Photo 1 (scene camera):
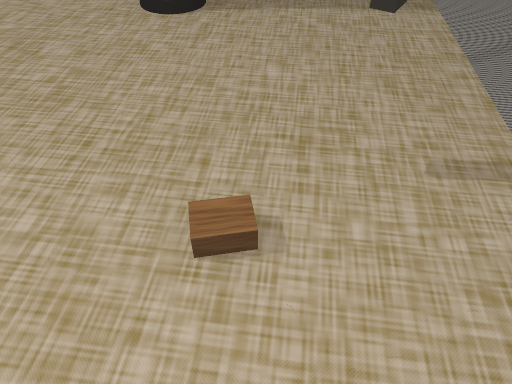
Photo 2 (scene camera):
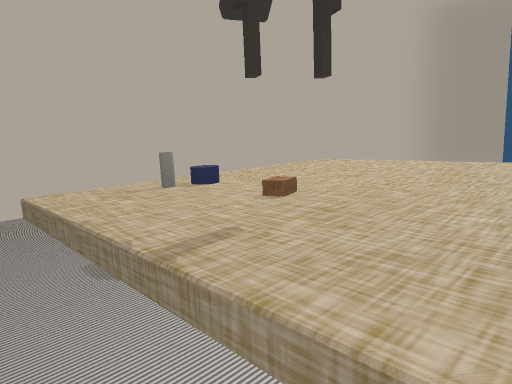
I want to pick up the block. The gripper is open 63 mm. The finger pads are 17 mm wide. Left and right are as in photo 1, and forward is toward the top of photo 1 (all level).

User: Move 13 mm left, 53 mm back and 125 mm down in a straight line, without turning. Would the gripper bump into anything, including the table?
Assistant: Yes.
